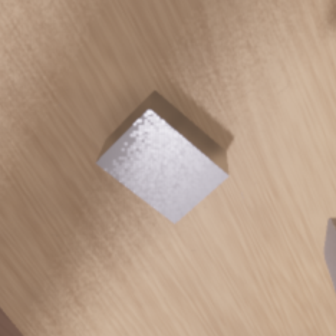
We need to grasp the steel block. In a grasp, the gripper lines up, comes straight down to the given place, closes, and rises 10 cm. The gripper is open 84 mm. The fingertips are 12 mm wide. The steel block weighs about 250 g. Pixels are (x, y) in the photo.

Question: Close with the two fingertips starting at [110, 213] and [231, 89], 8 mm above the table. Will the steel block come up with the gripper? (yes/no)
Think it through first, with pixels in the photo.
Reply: Way in: clear.
The fingers overlap it by 14 mm from their tips.
Width at the pads: 34 mm
Once gripped, the pads press on it head-on.
Weight: about 250 g
Center of mass: [164, 156], 1 mm horizontally from the middle of where it's gripped
The pads can hold that.
Answer: yes
